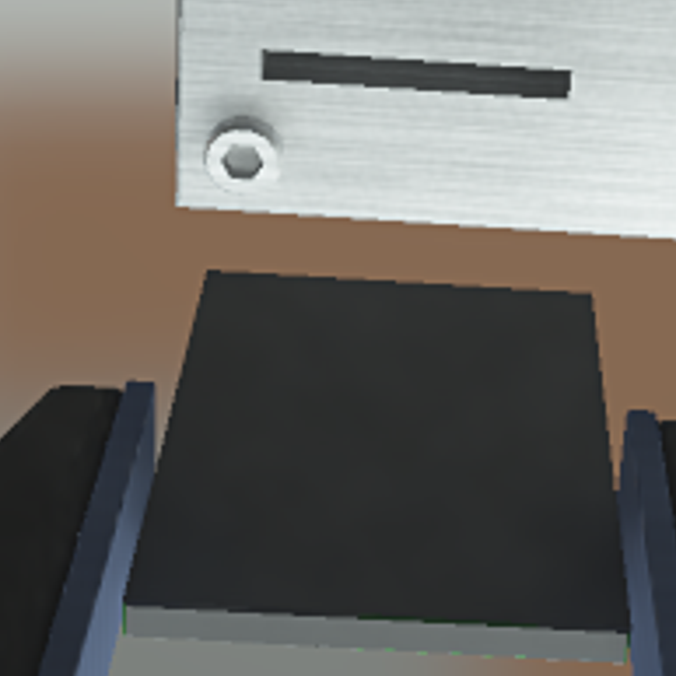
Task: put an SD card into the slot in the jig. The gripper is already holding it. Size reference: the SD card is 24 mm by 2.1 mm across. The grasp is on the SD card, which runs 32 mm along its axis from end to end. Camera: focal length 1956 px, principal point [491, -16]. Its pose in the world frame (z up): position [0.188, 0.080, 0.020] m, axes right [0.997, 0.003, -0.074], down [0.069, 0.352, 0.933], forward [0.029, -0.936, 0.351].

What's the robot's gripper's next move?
It's lined up and straight, so guide it straight in.
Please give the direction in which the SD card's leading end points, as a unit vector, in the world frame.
[-0.01, -1.00, 0.00]
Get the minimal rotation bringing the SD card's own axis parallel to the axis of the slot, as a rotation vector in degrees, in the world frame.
[0, 0, 0]
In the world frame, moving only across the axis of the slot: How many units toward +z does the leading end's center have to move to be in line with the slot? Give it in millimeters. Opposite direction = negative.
0.0
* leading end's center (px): [399, 294]
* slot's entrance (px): [416, 75]
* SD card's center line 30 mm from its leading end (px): [378, 607]
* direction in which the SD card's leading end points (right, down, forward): [-0.01, -0.35, 0.94]
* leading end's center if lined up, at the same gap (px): [398, 294]
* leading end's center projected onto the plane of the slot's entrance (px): [417, 75]
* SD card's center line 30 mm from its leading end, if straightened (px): [373, 606]
